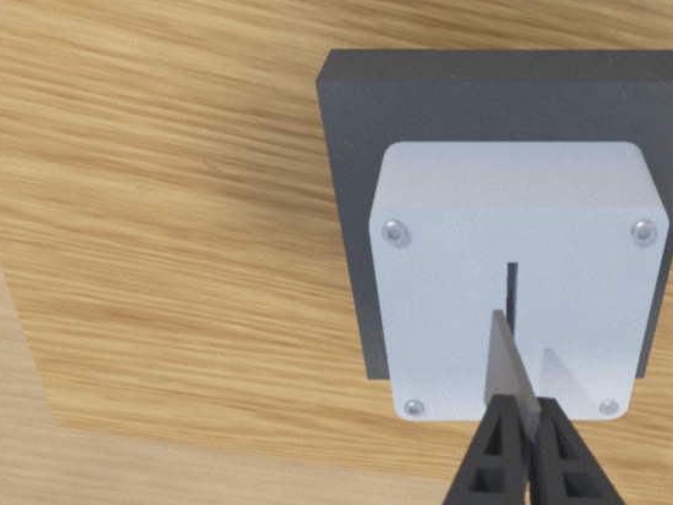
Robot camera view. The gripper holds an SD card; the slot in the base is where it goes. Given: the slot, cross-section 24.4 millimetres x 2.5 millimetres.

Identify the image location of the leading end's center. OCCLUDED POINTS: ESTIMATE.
(492, 356)
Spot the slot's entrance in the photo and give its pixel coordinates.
(511, 306)
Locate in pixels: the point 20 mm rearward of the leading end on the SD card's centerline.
(512, 417)
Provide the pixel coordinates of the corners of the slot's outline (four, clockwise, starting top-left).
(507, 262), (518, 262), (514, 346), (504, 346)
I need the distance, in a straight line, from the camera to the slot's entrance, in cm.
15.9 cm
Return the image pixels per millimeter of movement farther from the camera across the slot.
3.4
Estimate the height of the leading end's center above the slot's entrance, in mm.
20.6
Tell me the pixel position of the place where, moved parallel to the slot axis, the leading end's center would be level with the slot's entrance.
(490, 300)
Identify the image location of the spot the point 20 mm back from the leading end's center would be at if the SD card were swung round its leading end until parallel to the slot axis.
(493, 422)
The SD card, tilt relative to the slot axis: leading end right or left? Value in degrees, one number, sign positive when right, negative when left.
-10.5
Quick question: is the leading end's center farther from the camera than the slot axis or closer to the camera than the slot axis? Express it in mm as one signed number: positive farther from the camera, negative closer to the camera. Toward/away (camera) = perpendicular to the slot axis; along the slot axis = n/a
-2.0
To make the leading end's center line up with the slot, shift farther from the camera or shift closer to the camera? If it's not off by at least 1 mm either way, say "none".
Farther
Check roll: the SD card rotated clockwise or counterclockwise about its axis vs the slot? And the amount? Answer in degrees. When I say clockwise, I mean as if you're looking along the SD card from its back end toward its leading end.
4.8 deg clockwise
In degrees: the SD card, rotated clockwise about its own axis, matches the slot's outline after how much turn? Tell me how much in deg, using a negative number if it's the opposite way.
-4.8
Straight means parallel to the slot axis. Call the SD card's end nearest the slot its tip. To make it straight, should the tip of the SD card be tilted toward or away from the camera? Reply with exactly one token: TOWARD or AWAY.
TOWARD
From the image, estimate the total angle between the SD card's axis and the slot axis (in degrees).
10.9
